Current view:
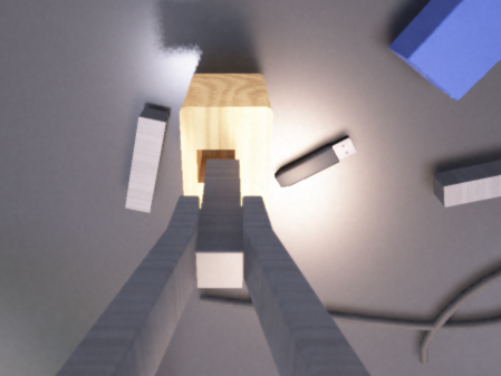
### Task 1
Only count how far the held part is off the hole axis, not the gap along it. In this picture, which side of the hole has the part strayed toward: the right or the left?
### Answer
It has strayed toward the right.
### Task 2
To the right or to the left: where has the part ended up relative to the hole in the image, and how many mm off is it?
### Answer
To the right, 3.7 mm
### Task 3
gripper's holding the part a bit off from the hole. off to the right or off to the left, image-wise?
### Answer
to the right
